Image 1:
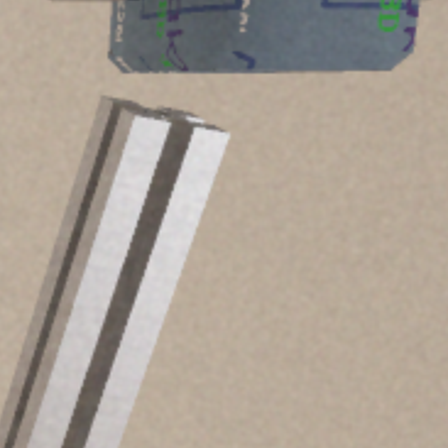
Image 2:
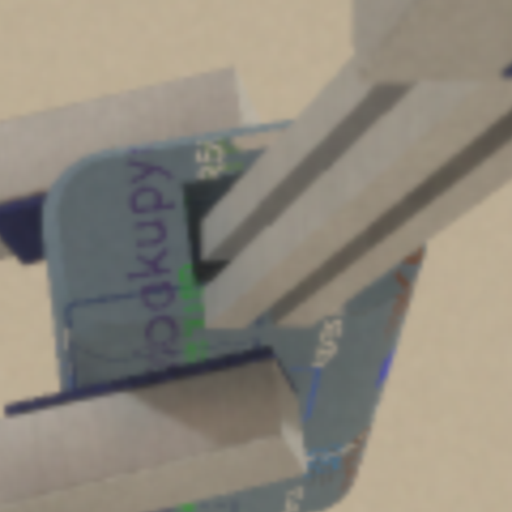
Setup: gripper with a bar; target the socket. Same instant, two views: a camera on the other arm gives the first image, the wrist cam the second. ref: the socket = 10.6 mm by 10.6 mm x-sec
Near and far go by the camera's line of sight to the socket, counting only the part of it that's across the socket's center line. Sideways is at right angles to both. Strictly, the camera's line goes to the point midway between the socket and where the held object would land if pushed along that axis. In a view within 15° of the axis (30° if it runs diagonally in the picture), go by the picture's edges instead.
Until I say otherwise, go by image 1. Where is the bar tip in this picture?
(163,113)
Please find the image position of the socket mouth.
(234,72)
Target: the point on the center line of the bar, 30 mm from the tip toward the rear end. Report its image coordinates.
(75,378)
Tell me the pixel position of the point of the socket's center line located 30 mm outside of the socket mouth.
(207,362)
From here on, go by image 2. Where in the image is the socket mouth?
(244,224)
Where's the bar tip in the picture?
(257,273)
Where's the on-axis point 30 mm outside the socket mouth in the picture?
(260,75)
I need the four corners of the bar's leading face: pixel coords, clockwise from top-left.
(202,221), (309,218), (312,326), (204,328)
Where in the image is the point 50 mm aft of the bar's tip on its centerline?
(436,112)
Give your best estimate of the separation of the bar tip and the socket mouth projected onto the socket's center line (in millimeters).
4.1 mm
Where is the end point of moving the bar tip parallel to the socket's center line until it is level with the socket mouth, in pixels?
(254,290)
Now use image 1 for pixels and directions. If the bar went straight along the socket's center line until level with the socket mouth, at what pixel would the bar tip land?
(167,72)
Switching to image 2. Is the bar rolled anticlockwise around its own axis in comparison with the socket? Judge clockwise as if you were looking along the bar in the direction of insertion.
No
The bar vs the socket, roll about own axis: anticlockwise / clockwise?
Clockwise
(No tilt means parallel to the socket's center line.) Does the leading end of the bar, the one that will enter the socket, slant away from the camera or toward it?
away
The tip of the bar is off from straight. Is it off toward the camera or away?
away
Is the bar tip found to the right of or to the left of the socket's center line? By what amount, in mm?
Right, 1.7 mm
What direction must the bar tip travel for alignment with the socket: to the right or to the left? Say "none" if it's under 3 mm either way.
none
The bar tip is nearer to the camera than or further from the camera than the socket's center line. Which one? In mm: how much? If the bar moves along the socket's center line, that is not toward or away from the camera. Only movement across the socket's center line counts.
Nearer, 6.5 mm
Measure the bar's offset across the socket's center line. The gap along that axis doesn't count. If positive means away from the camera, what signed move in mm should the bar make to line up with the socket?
+6.5 mm
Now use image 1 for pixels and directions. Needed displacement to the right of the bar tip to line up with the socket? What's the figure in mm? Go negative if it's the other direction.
+6.3
